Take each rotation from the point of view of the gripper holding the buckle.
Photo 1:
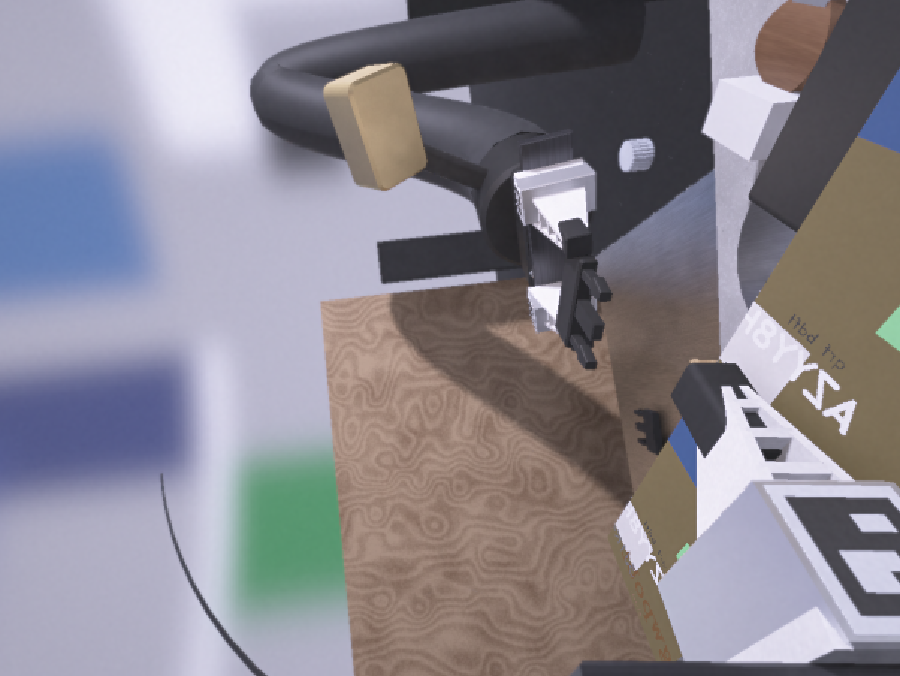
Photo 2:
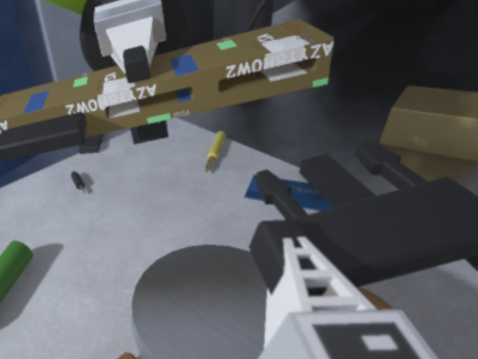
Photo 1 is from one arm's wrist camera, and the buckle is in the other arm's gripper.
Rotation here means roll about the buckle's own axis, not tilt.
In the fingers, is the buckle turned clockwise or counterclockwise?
counterclockwise
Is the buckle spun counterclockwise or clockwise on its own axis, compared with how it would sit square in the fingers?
counterclockwise
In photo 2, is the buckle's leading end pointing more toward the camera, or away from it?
away
